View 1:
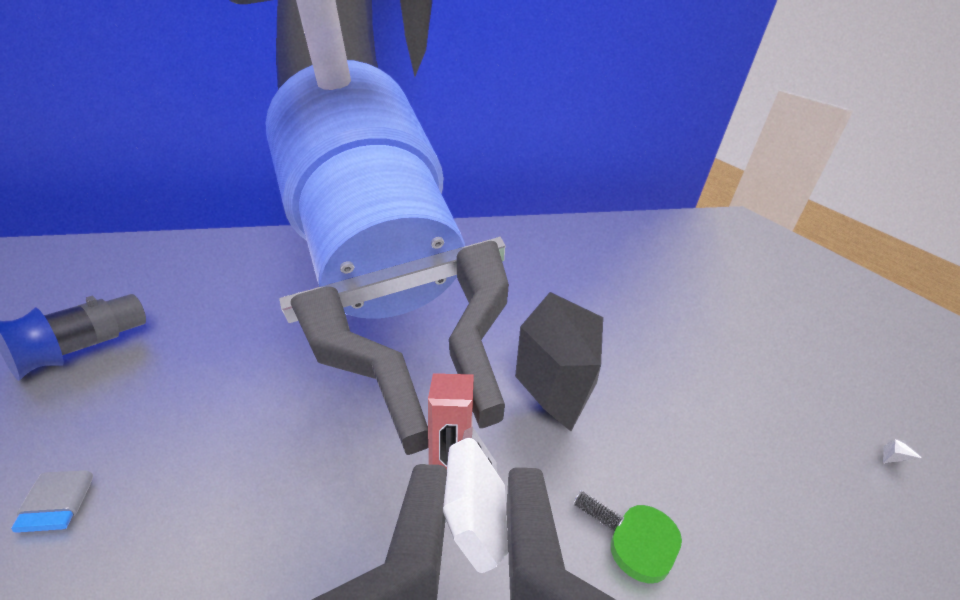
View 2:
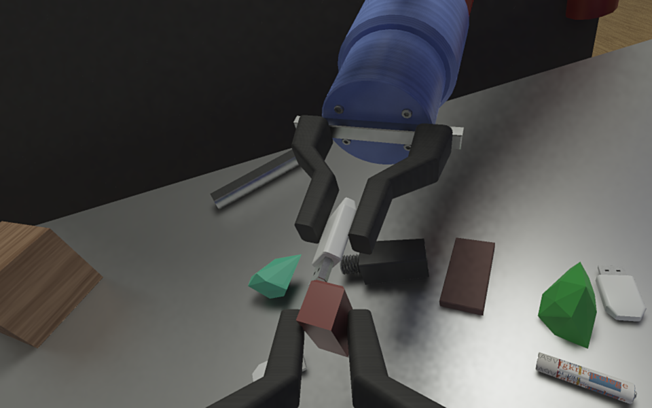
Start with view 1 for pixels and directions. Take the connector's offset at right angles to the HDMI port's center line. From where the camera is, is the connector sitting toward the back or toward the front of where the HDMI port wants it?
front
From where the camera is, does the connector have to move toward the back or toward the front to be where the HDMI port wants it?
back
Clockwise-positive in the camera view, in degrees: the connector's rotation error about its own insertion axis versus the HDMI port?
-31°
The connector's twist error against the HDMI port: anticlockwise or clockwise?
The twist error is anticlockwise.
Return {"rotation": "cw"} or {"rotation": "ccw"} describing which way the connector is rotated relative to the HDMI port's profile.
{"rotation": "ccw"}
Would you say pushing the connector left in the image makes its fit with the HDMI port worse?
No
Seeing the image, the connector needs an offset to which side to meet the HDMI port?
The left
